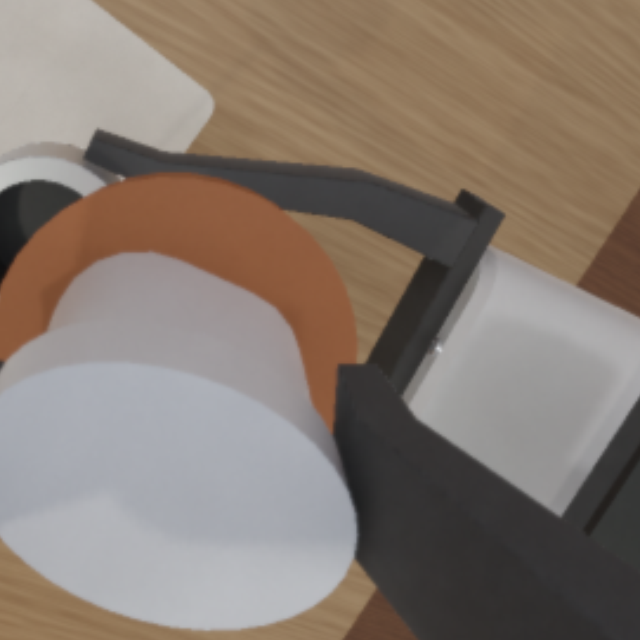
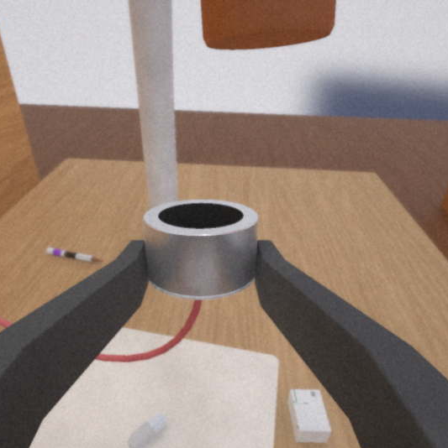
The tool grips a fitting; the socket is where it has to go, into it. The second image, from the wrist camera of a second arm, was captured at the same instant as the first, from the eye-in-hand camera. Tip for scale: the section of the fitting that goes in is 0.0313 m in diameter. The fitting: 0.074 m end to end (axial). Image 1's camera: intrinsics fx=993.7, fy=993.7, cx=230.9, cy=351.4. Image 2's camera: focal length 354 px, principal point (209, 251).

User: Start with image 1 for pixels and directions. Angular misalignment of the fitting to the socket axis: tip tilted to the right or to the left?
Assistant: Right
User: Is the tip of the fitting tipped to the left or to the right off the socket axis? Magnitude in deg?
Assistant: 2° right
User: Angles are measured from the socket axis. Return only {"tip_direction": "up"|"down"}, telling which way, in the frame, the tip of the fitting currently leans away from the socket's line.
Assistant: {"tip_direction": "up"}
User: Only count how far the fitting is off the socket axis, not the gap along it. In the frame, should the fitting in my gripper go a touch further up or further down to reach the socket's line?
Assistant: down
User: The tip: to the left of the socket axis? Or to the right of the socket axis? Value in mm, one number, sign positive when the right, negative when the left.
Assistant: 31.7
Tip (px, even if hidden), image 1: (178, 292)
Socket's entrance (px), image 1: (41, 247)
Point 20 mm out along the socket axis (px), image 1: (30, 269)
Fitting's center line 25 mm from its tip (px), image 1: (175, 343)
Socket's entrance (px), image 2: (200, 214)
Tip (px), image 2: (266, 41)
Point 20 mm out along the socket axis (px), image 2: (200, 160)
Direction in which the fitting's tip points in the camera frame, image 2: [0.07, 0.92, 0.40]
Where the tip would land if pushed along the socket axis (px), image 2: (255, 241)
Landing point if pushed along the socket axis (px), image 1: (175, 229)
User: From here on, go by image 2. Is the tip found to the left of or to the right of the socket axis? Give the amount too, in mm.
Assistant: 18.5 mm right
